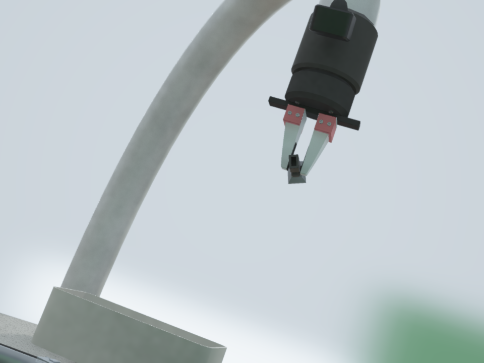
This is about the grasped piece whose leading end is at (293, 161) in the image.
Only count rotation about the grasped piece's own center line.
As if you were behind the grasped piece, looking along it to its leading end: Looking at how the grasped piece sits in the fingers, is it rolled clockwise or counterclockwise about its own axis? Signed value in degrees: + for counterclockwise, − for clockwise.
-21
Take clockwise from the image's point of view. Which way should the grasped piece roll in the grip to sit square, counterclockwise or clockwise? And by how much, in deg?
clockwise, 21°
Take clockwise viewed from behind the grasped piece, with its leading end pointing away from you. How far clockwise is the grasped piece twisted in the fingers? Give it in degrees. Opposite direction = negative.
21
